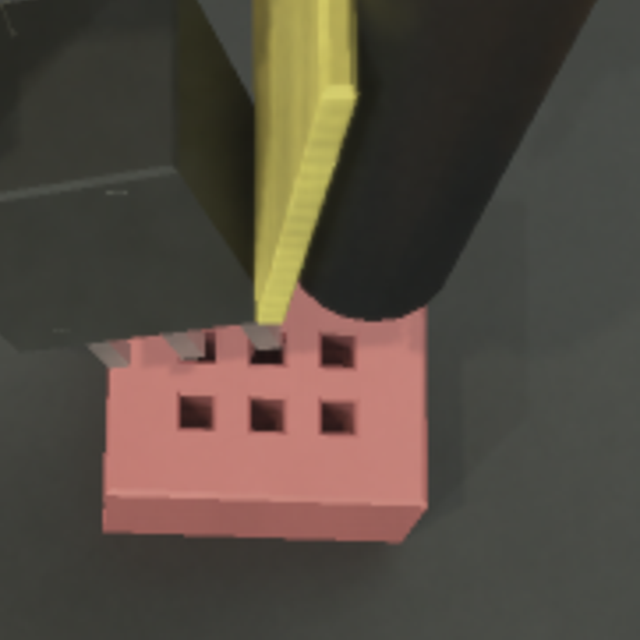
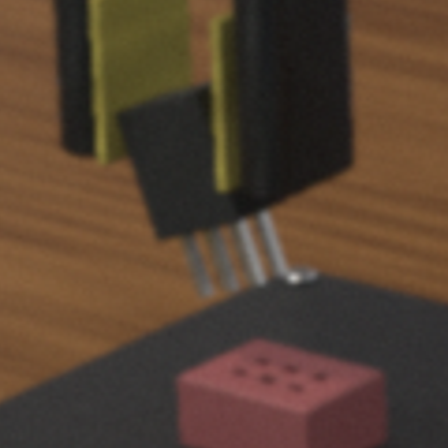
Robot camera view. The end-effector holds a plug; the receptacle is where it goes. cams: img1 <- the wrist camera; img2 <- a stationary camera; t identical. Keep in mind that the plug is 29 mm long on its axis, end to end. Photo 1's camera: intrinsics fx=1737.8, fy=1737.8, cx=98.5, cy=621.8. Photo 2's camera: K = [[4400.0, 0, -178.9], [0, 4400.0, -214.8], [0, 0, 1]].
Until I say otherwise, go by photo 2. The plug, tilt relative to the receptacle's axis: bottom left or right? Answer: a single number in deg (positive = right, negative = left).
16
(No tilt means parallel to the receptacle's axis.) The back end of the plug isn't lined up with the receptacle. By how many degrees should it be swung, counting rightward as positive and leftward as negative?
+16°
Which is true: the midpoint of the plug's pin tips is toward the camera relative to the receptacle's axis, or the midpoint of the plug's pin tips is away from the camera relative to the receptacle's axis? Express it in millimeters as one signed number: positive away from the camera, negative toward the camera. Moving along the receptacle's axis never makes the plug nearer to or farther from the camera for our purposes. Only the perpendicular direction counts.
4.2
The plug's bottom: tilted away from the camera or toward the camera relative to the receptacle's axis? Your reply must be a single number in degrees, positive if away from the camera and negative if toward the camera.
-14
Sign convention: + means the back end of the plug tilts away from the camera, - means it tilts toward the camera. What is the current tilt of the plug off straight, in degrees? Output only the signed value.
+14
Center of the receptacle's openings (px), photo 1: (268, 380)
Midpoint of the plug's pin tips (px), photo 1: (193, 311)
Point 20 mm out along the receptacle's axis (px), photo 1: (306, 266)
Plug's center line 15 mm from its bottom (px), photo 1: (116, 212)
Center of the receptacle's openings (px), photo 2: (280, 373)
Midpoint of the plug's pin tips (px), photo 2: (243, 285)
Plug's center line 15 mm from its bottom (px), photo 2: (209, 184)
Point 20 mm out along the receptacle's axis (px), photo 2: (275, 239)
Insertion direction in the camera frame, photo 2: [0.06, 0.97, 0.23]
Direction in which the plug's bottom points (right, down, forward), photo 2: [0.31, 0.95, -0.04]
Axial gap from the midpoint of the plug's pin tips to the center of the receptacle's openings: 11.8 mm
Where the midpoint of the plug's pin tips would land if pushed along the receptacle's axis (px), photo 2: (246, 363)
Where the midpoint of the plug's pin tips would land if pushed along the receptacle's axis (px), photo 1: (181, 374)
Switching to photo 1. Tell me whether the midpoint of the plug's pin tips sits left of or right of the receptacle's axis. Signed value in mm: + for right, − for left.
-6.2
